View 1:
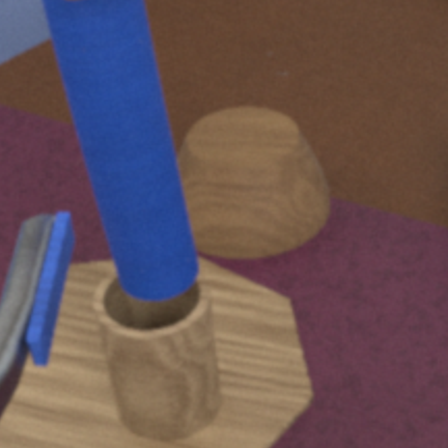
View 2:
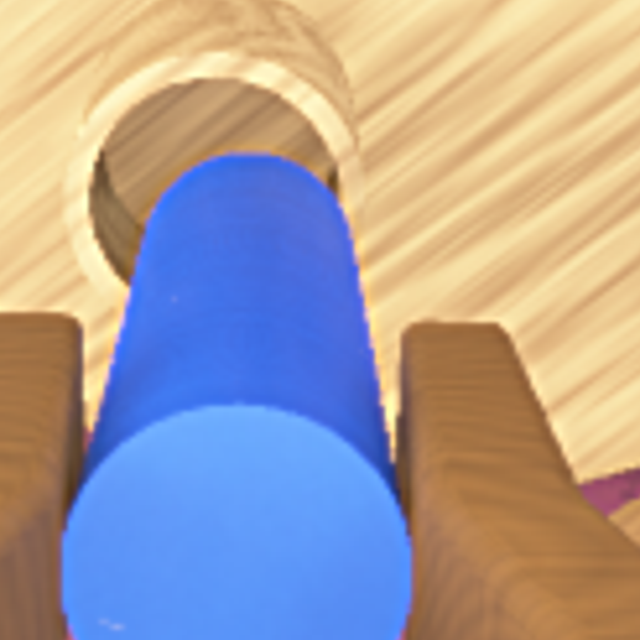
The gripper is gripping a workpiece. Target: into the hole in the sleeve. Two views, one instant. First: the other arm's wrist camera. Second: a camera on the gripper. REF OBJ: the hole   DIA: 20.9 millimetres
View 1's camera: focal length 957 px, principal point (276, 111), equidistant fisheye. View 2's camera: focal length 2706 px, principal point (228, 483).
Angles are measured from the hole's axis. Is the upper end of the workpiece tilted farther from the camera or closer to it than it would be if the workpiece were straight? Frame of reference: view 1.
closer

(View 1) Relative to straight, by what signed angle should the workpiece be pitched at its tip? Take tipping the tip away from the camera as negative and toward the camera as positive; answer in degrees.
+2°

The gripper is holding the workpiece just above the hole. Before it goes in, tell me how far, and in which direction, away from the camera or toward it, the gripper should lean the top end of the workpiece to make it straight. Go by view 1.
2 degrees, away from the camera

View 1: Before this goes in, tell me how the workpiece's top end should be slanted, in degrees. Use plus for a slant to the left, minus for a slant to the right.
-5°

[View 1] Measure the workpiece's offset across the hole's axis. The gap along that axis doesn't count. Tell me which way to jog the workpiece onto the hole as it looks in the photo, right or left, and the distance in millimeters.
Left, 2.4 millimeters

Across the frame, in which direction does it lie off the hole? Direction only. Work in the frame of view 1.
right

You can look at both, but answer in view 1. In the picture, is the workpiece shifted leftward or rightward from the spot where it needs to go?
It's shifted rightward.

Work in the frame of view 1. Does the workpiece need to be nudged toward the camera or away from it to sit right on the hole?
Toward it

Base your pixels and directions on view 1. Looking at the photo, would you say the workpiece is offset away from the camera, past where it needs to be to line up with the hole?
Yes

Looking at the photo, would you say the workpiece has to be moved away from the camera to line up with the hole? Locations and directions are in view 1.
No
